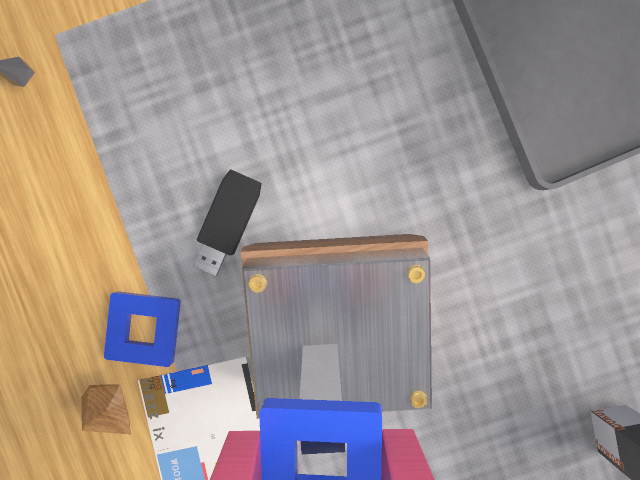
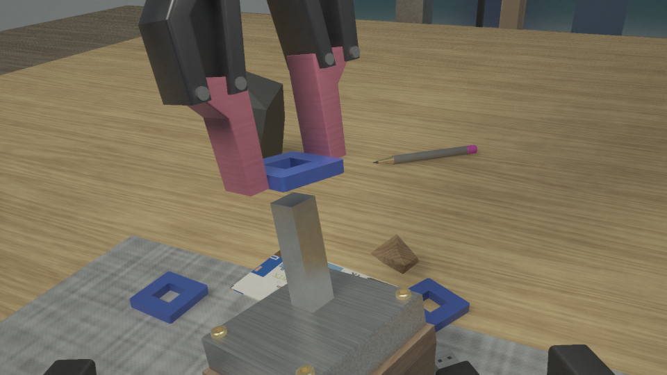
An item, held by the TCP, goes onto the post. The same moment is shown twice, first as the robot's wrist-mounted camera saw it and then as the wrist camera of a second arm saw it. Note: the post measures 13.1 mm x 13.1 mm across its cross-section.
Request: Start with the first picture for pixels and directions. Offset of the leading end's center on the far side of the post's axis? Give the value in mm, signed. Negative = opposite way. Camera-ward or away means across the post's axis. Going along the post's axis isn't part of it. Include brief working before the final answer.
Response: The first picture: leading end at (322, 452), post at (322, 433)
The second picture: leading end at (289, 176), post at (292, 199)
Let g be the gap along the axis, d the offset away from the first picture's camera, and s the offset to the right in the first picture
s ≈ 0.0 mm
In the first picture it looks 4.9 mm out along the axis: 0.55 g + 0.83 d = 4.9
In the second picture it looks 9.2 mm out along the axis: 0.95 g + 0.26 d - 0.2 s = 9.2
Solving: g = 9.9 mm, d = -0.6 mm
Final answer: -0.6
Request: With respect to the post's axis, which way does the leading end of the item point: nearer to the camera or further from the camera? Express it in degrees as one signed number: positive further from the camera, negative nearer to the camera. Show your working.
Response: If it were straight, the item would be seen about 35° from end-on
It's seen about 34° from end-on
Its back end leans 35 - 34 = 1° nearer to the camera, so its leading end points further from the camera
Final answer: +1
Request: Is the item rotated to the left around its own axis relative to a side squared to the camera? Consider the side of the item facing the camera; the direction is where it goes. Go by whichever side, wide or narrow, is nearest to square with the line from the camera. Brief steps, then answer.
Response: Across its leading end, its midline runs from (265, 449) to (380, 455)
Square to the camera, that would run from (265, 442) to (380, 462)
So it's rolled about 8° to the left
Final answer: Yes
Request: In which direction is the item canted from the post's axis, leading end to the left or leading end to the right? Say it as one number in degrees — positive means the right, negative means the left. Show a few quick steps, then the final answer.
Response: Leading end at (322, 452)
10 mm back along its center line: (318, 475)
If it were straight, that would be at (322, 476)
The difference has a component of 3.8 px to the left
At about 3.86 px/mm, that's 3.8 / 3.86 = 1.0 mm
Its back end leans asin(1.0 / 10) = 6° that way, so its leading end points to the right
Final answer: +6
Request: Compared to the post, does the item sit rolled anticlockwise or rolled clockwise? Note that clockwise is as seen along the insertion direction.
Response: Clockwise
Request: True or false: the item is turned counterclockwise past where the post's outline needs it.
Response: False
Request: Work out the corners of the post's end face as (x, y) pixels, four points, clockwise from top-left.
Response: (298, 415), (343, 412), (345, 452), (301, 454)
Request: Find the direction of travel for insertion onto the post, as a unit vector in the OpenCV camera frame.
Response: [0.00, -0.23, 0.97]
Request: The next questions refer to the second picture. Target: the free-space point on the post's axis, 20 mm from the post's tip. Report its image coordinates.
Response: (283, 152)
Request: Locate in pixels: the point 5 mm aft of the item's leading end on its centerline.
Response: (287, 164)
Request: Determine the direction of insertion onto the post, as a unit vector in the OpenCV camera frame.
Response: [0.16, 0.94, 0.31]
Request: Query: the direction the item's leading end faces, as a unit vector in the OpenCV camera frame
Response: [0.08, 0.96, 0.26]
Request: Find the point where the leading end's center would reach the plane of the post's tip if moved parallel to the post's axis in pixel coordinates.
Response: (293, 199)
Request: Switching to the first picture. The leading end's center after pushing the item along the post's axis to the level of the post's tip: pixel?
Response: (322, 431)
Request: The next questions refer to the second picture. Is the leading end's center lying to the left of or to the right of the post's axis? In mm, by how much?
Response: Right, 0.4 mm
